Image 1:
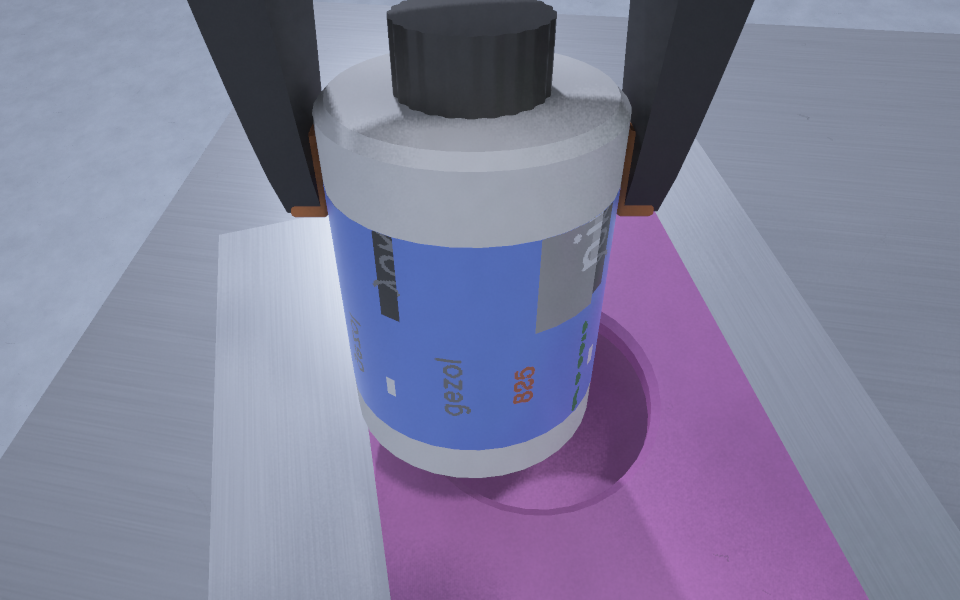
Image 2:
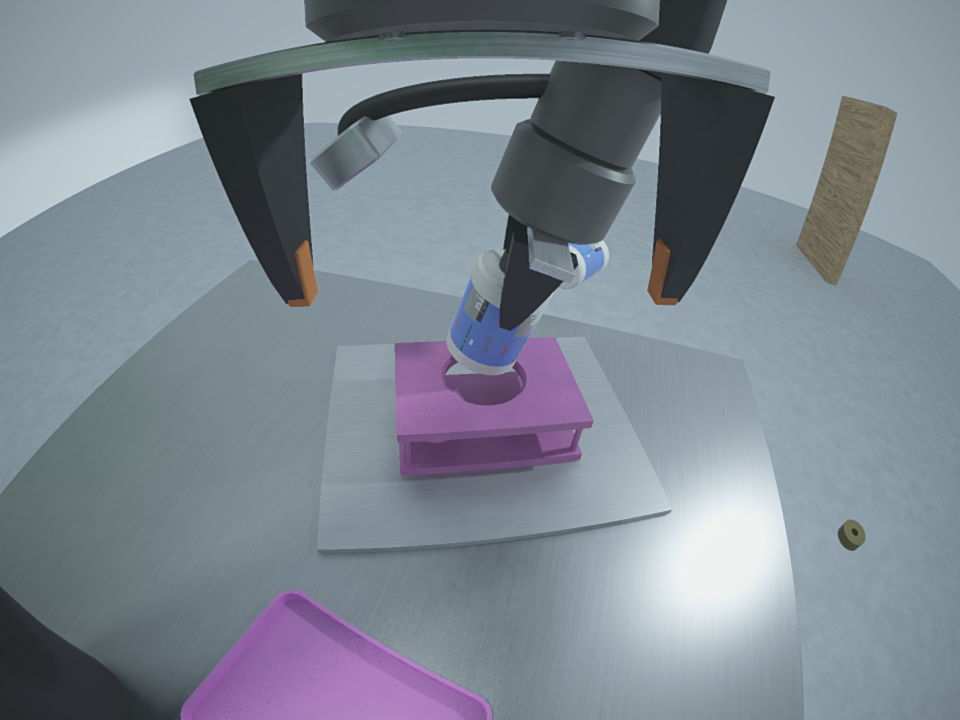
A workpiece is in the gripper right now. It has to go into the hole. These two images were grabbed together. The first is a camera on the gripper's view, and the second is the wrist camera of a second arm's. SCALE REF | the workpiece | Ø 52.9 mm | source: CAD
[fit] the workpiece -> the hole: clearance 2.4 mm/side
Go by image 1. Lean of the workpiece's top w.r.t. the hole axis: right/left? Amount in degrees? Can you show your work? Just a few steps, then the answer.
Lower end at (473, 388)
50 mm back along its center line: (472, 202)
If it were straight, that would be at (455, 251)
The difference has a component of 16.7 px right
At about 5.55 px/mm, that's 16.7 / 5.55 = 3.0 mm
Its top leans asin(3.0 / 50) = 3° that way, so its lower end points left
So: 3° right
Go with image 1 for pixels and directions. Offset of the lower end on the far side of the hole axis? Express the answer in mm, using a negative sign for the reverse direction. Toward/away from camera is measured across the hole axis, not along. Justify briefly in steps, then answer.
Image 1: lower end at (473, 388), hole at (535, 391)
Image 2: lower end at (480, 349), hole at (484, 375)
Let g be the gap along the axis, d the offset away from image 1's camera, and s the offset to the right in image 1
s ≈ -15.0 mm
In image 1 it looks 0.1 mm out along the axis: 0.46 g + 0.88 d + 0.09 s = 0.1
In image 2 it looks 18.1 mm out along the axis: 0.76 g + 0.01 d - 0.65 s = 18.1
Solving: g = 11.0 mm, d = -4.1 mm
So: -4.1
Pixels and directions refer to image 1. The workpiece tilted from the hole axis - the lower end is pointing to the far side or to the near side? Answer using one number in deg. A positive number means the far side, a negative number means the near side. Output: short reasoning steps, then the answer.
If it were straight, the workpiece would be seen about 28° from end-on
It's seen about 44° from end-on
Its top leans 44 - 28 = 16° to the far side, so its lower end points to the near side
So: -16
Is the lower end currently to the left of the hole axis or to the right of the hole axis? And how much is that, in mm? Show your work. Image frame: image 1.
Lower end at (473, 388), hole at (535, 391)
Gap along the axis ≈ 11.0 mm
Pushed straight in, it lands at (476, 409)
Its miss has a component of 60.0 px left
Scale that way ≈ 3.99 px/mm
Offset = 60.0 / 3.99 = 15.0 mm
So: 15.0 mm left
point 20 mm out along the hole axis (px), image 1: (536, 350)
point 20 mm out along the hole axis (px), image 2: (486, 353)
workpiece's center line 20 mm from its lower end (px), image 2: (489, 329)
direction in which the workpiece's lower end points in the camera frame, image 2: [-0.34, 0.69, 0.64]
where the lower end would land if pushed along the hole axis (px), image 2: (479, 361)
